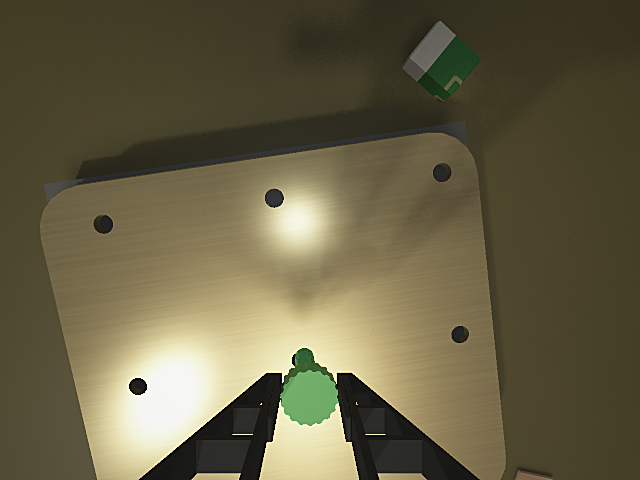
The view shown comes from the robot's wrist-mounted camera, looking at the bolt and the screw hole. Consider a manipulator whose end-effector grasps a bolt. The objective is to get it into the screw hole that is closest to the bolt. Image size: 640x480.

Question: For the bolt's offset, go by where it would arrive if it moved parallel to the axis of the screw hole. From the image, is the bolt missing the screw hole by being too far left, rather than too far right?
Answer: No
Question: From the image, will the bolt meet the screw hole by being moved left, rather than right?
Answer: Yes
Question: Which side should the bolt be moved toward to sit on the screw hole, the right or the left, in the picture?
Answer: left
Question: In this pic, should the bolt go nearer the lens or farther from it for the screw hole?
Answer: Farther
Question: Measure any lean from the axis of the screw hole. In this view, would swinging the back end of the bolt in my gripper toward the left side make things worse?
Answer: No
